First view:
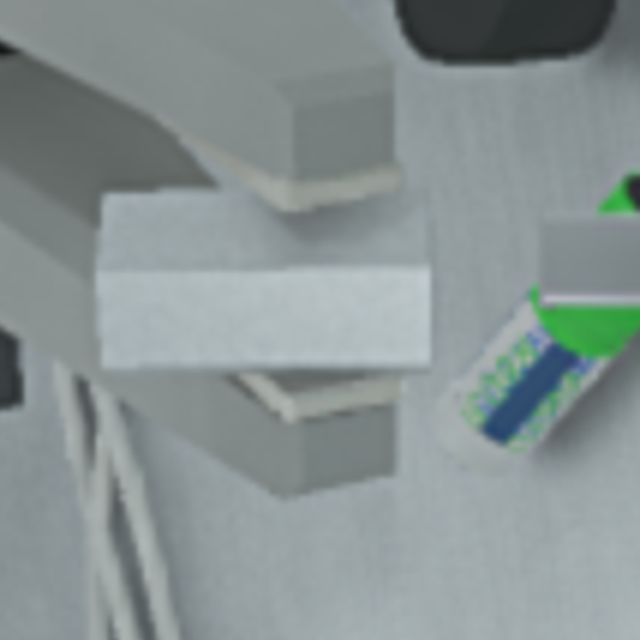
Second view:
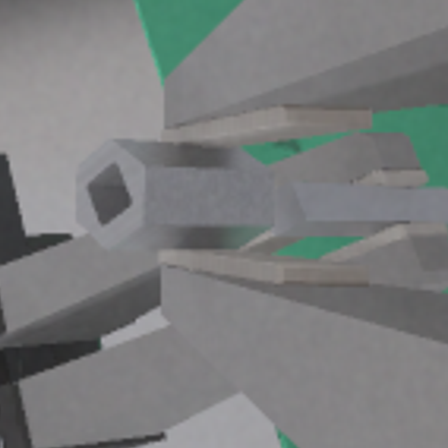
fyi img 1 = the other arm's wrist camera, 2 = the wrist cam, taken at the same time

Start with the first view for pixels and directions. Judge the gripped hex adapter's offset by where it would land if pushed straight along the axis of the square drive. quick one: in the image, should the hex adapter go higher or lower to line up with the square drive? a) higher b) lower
a

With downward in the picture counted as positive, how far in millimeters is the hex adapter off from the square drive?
+2 mm
